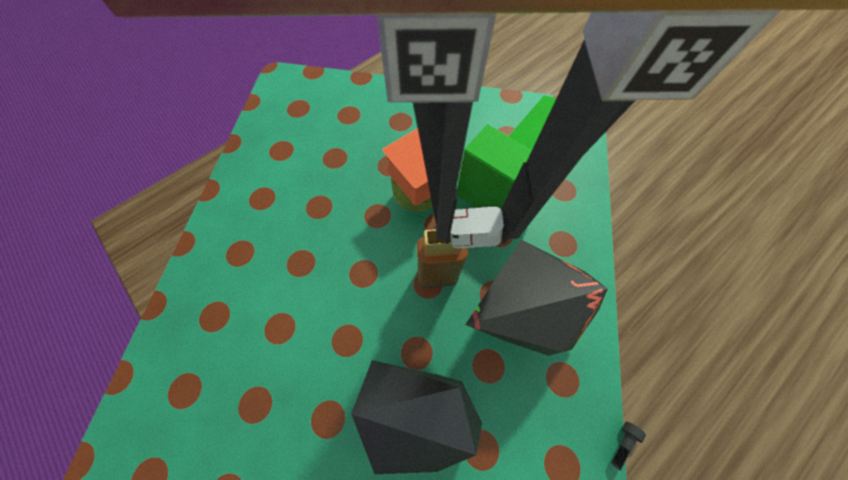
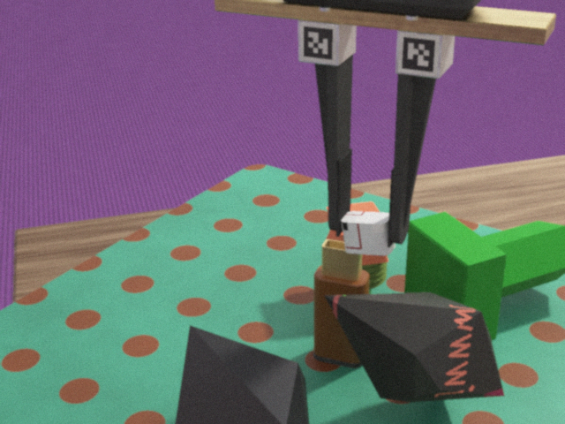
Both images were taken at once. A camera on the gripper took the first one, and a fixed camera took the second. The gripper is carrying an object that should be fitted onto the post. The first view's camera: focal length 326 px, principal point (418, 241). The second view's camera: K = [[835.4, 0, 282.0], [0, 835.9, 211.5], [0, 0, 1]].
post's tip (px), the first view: (444, 236)
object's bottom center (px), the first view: (475, 235)
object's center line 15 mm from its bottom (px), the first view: (475, 221)
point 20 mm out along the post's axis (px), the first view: (447, 215)
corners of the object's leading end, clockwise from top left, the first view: (450, 226), (498, 222), (501, 245), (451, 248)
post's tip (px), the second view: (342, 245)
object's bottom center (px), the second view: (370, 249)
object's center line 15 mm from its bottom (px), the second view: (366, 218)
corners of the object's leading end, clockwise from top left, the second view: (352, 241), (397, 244), (389, 256), (343, 253)
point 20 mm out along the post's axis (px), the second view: (343, 205)
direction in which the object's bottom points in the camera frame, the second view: [0.16, 0.90, 0.40]
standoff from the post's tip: 1.8 mm
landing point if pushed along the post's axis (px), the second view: (370, 252)
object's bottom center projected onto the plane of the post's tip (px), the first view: (474, 237)
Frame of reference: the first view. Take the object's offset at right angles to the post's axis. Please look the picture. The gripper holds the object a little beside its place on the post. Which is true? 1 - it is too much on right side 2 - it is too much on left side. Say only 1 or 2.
1
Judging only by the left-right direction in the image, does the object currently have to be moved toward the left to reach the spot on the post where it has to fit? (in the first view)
Yes
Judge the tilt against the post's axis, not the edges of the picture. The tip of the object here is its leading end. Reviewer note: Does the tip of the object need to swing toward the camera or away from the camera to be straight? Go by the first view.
The tip needs to swing 2.9° toward the camera.
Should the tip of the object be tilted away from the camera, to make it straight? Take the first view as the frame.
No
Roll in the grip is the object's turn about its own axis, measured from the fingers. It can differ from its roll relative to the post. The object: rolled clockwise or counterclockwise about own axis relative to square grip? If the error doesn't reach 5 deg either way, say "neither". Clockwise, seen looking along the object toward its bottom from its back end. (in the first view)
neither
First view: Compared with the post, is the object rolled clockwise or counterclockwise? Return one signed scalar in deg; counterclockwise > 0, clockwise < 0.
-4.5
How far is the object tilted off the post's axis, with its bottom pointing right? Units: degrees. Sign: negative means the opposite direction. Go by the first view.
8.5
